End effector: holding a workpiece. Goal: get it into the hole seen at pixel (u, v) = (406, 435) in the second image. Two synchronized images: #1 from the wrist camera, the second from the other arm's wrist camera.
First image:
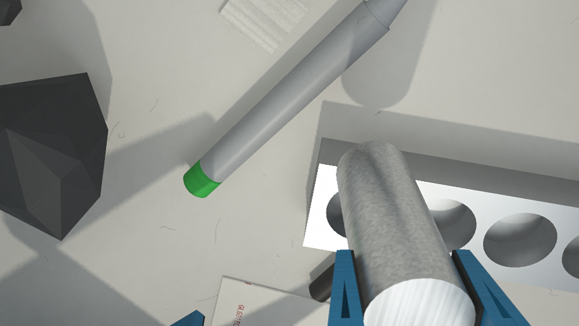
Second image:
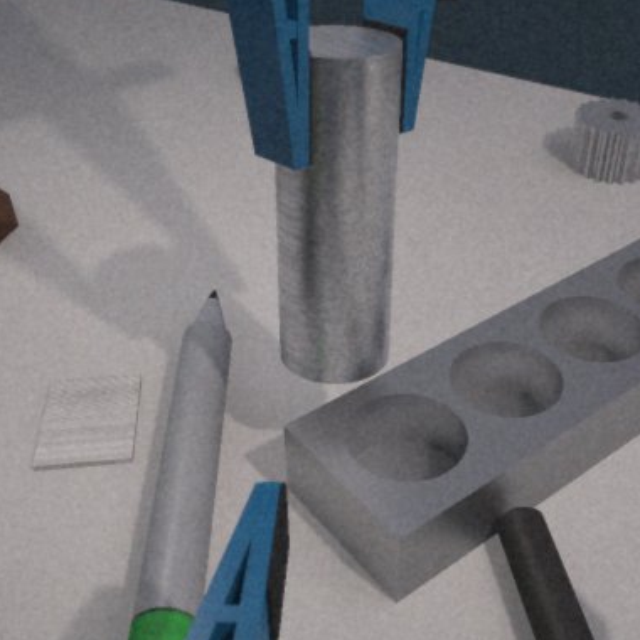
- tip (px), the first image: [371, 173]
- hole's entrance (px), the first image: [360, 213]
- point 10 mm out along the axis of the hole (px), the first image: [361, 229]
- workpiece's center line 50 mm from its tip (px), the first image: [399, 261]
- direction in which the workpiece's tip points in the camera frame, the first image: [0.00, -0.45, 0.89]
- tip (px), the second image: [334, 352]
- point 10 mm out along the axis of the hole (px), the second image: [407, 403]
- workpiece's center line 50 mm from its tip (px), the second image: [336, 150]
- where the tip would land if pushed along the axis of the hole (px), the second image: [335, 380]
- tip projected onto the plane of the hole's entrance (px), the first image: [370, 160]
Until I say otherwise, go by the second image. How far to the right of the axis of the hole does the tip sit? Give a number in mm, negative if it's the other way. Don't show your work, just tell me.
-16.7
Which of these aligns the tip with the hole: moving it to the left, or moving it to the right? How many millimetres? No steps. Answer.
right, 16.7 mm
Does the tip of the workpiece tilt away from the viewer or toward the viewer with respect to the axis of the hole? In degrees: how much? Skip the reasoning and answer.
toward, 6.9°
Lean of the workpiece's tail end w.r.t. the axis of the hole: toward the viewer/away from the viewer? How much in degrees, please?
away, 6.9°
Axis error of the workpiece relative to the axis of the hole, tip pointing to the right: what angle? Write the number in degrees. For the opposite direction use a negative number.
-0.9
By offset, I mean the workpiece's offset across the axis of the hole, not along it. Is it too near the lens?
No
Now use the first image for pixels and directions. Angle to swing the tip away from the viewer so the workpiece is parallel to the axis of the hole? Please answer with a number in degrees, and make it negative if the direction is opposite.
-3.4
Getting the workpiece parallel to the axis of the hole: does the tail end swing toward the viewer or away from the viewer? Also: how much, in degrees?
away, 3.4°
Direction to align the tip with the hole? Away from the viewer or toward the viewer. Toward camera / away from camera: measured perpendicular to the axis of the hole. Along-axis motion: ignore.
away
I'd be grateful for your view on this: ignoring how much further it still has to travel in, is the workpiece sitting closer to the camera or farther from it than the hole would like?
closer
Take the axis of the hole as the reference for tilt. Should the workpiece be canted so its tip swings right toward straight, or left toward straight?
Right
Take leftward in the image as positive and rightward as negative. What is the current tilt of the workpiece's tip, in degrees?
6.1°
